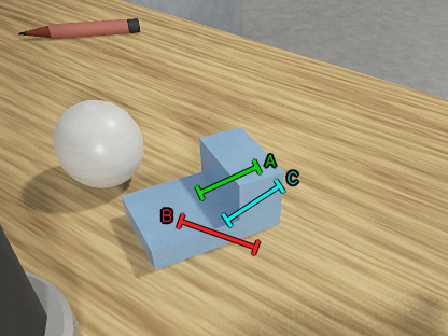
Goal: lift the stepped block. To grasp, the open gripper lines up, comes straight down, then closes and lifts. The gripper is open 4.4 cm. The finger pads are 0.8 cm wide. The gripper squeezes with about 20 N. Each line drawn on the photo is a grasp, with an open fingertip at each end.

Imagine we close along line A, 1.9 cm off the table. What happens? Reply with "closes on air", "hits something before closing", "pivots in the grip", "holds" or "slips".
holds
